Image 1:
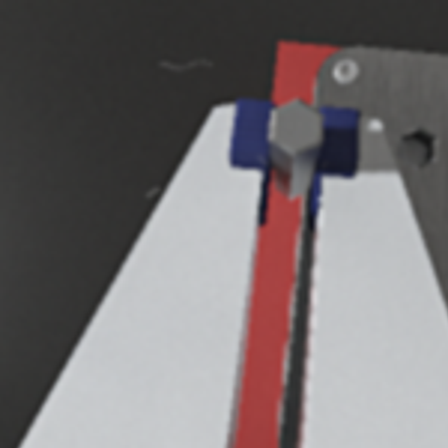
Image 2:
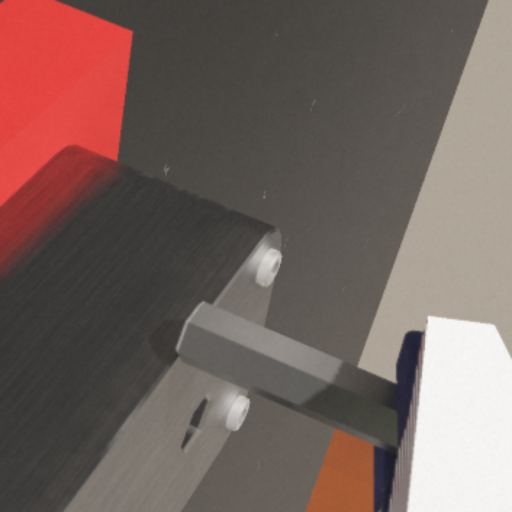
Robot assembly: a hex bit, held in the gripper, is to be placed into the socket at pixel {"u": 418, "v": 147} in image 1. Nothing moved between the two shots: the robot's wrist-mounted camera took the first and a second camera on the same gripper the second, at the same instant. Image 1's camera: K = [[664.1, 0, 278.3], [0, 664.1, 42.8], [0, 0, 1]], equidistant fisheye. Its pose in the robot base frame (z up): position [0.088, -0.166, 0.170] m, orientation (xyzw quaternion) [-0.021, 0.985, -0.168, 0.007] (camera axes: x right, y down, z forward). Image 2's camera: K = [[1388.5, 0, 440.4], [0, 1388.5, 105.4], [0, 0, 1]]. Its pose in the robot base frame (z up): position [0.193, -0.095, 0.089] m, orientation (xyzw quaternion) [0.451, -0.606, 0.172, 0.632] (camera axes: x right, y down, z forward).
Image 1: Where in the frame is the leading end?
x=291, y=181
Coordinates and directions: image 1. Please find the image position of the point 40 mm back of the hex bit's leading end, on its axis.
x=295, y=136
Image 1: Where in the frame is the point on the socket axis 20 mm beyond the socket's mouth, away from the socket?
x=444, y=122
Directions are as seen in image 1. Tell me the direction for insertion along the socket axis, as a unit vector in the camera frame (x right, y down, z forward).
[0.01, 0.33, 0.94]
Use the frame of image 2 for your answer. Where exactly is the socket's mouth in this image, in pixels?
x=197, y=422
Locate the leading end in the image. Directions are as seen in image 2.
x=189, y=330
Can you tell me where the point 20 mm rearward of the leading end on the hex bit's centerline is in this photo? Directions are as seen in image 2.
x=375, y=410
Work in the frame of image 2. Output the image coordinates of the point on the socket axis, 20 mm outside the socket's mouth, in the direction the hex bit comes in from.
x=361, y=494
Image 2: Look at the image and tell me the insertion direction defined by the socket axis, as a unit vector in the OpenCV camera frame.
[-0.92, -0.36, 0.14]
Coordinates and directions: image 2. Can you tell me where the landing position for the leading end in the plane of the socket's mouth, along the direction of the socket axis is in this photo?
x=188, y=329
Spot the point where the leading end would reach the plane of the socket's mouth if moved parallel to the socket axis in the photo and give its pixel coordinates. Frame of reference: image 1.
x=291, y=181
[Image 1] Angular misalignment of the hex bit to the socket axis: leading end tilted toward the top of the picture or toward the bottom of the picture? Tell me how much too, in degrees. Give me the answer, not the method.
0°
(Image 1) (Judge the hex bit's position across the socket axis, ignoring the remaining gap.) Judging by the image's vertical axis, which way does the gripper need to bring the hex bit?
Up
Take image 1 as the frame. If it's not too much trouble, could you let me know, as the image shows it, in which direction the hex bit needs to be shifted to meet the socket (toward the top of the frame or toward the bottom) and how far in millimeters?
Toward the top of the frame, 5.8 mm
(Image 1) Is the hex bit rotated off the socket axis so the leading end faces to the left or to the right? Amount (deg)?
0°
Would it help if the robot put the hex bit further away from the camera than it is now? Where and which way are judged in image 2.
Yes
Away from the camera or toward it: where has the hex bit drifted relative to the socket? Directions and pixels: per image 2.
Toward it
